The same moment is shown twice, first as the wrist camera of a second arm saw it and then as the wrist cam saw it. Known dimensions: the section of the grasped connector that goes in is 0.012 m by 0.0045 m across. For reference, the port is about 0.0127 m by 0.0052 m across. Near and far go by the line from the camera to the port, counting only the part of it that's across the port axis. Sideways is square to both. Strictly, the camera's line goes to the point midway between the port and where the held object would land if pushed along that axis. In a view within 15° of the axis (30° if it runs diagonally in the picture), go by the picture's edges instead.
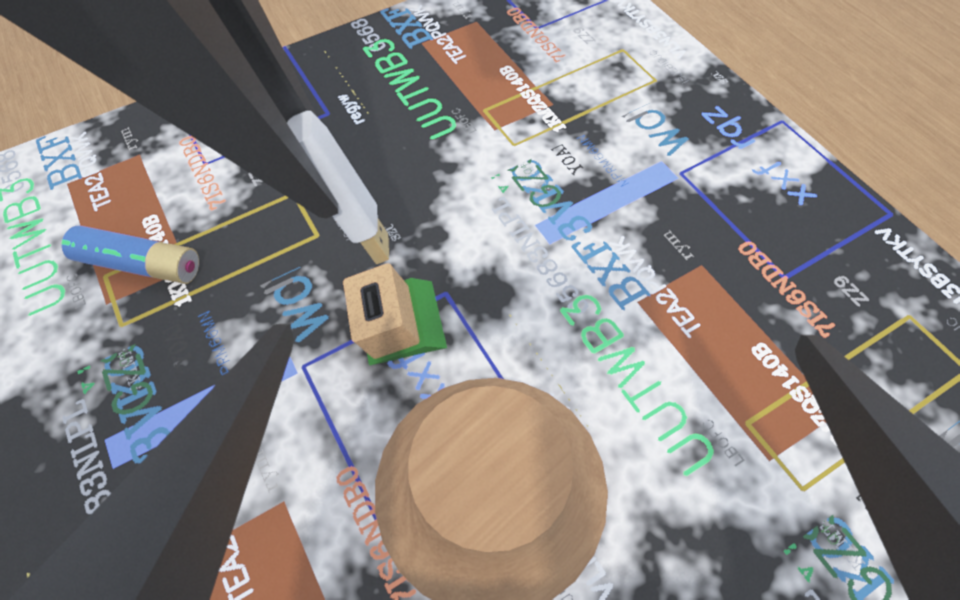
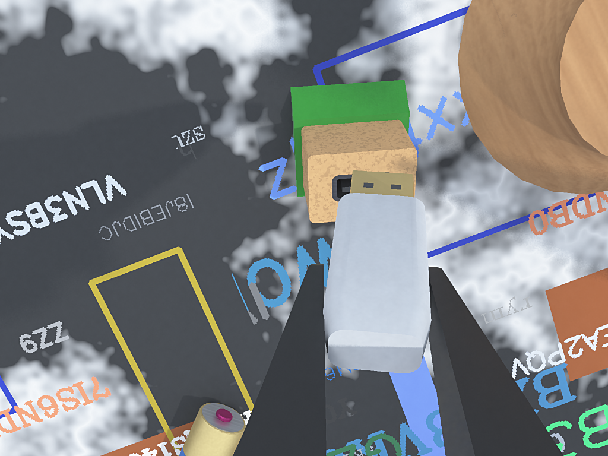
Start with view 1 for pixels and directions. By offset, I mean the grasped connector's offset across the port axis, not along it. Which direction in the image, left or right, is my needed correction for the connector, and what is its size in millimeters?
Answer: Left, 14 mm
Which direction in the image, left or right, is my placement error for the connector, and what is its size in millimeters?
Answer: Right, 14 mm
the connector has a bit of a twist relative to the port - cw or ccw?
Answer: cw
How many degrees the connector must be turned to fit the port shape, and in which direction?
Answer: 2° counterclockwise
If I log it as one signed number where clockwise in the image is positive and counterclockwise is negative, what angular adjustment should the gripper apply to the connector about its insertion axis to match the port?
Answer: -2°
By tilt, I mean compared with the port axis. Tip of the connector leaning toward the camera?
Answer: Yes
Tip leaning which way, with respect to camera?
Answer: Toward the camera.
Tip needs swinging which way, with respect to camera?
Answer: Away from the camera.
